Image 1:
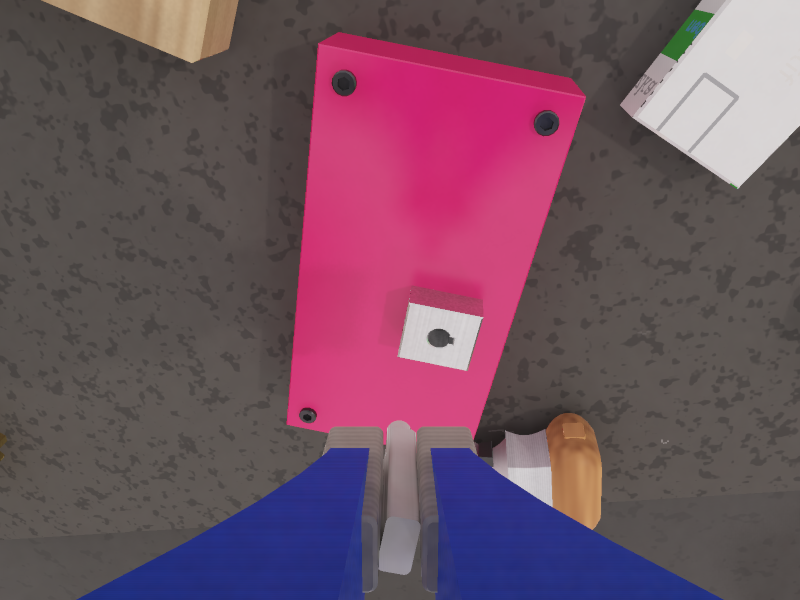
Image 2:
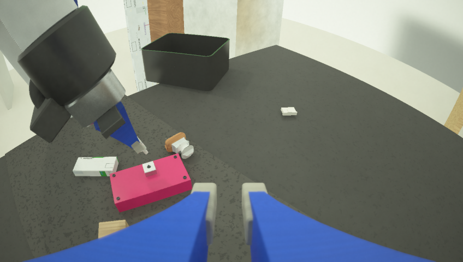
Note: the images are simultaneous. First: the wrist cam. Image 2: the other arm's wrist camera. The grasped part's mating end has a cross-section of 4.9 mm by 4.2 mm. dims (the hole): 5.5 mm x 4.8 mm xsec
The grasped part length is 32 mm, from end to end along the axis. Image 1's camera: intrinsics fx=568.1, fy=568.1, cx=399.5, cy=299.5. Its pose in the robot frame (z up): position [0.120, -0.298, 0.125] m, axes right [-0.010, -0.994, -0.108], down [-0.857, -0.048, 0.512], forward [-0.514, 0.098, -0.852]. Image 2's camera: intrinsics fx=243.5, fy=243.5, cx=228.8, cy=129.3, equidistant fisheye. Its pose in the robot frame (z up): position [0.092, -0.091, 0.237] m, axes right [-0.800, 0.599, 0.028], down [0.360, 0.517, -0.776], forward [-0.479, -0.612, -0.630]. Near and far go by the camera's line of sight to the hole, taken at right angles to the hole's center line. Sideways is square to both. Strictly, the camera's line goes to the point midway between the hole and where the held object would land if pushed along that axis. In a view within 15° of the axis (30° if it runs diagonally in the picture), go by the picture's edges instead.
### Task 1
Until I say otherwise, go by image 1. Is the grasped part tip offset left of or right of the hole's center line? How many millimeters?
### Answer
Left, 5 mm
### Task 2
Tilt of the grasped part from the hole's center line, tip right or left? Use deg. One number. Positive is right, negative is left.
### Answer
-4.4
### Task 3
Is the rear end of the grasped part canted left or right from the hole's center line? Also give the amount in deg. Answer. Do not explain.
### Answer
Right, 4.4°
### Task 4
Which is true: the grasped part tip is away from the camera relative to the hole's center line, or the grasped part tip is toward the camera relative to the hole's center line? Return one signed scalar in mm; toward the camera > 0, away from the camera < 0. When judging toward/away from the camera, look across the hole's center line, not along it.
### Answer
-1
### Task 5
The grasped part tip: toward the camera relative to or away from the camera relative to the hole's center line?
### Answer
Away
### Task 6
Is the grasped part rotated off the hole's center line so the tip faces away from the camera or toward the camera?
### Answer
Away
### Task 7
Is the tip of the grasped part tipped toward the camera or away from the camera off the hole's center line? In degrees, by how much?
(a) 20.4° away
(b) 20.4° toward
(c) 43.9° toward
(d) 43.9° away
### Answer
a
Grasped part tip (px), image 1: [399, 431]
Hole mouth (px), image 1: [438, 338]
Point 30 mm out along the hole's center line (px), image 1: [429, 442]
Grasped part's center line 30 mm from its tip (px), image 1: [398, 537]
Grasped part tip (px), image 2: [146, 152]
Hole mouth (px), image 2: [148, 166]
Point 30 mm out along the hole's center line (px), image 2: [143, 148]
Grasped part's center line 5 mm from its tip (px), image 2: [144, 150]
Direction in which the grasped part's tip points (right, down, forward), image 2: [0.31, 0.66, 0.69]
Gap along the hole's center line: 27 mm
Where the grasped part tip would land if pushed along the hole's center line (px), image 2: [151, 169]
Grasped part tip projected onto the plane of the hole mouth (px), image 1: [413, 340]
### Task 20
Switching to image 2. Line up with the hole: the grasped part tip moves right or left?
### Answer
Left
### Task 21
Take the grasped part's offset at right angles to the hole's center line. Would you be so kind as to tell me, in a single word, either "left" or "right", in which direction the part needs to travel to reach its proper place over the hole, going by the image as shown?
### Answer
left
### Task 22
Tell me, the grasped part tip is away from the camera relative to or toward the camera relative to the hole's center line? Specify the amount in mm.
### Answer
Toward, 5 mm
